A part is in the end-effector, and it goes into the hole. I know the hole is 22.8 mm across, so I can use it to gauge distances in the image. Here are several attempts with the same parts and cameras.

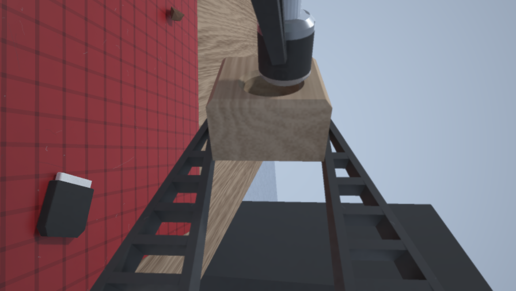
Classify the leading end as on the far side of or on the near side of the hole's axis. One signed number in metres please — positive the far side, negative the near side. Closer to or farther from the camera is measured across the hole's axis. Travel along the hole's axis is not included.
+0.0012
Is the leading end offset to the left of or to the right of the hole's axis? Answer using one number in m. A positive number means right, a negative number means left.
+0.0052
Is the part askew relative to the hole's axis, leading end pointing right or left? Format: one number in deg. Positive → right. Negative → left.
+1
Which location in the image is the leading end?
[284, 75]
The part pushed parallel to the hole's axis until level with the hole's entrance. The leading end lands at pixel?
[284, 80]

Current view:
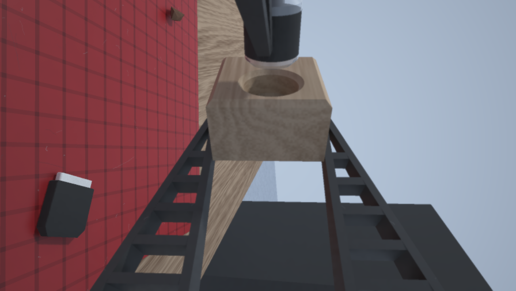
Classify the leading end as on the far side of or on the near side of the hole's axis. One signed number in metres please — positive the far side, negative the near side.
0.0000
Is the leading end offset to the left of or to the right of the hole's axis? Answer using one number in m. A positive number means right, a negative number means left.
0.0000
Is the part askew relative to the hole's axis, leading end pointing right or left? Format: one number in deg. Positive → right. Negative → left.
0
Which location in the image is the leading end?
[271, 61]
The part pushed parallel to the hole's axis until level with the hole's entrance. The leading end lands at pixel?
[271, 81]

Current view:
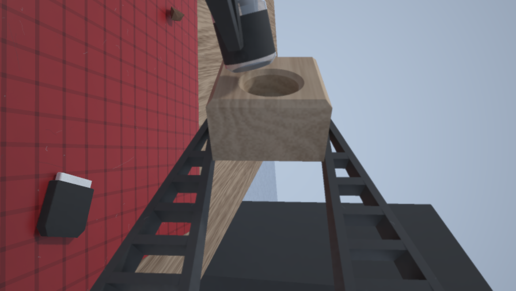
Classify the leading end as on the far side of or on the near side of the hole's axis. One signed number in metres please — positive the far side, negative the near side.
+0.0010
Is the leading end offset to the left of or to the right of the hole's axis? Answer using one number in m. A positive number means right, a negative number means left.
-0.0076
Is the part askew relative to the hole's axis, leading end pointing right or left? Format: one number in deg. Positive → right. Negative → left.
+13
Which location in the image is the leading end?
[251, 66]
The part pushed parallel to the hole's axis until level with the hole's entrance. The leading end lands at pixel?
[252, 80]

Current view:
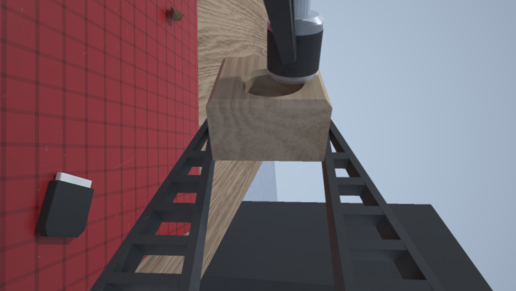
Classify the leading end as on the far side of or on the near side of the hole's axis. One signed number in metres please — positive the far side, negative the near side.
+0.0029
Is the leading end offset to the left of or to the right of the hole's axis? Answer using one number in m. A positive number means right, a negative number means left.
+0.0084
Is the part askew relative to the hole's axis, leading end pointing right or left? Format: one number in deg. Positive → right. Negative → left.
0
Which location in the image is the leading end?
[292, 75]
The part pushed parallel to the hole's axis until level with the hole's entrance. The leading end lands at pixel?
[291, 78]

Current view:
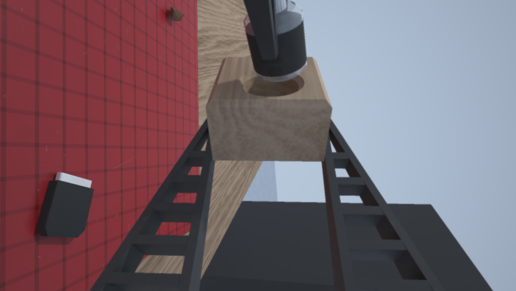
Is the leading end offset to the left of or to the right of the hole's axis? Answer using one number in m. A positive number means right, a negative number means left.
+0.0039
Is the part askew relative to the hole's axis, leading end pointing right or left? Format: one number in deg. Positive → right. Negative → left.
+10
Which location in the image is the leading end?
[281, 70]
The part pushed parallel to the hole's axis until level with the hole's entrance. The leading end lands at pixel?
[280, 81]

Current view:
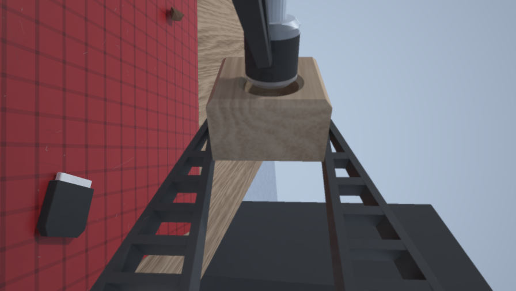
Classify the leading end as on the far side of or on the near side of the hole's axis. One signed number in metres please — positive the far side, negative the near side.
0.0000
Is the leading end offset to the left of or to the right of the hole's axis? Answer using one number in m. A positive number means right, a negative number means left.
0.0000
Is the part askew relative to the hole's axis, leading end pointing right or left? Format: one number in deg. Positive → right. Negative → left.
0
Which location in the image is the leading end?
[271, 79]
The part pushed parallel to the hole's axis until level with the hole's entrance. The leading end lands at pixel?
[271, 81]

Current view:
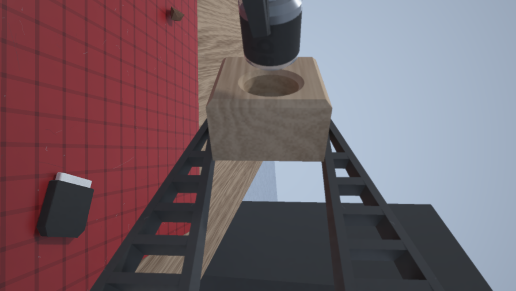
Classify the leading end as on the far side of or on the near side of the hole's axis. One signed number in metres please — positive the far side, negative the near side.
-0.0022
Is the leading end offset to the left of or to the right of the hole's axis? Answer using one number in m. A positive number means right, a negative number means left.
+0.0001
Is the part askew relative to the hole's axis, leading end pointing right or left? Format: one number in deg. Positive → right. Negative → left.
+2
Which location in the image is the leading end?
[271, 56]
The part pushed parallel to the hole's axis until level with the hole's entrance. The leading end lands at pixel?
[271, 83]

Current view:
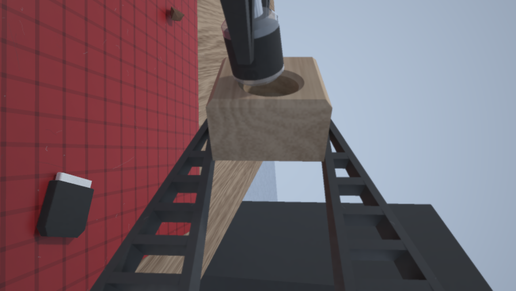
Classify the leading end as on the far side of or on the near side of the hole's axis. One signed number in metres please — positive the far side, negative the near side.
+0.0009
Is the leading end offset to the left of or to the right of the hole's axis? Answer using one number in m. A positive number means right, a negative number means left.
-0.0048
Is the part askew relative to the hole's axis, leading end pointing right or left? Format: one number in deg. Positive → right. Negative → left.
+9
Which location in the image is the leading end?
[259, 75]
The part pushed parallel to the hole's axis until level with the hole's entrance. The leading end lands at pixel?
[259, 80]
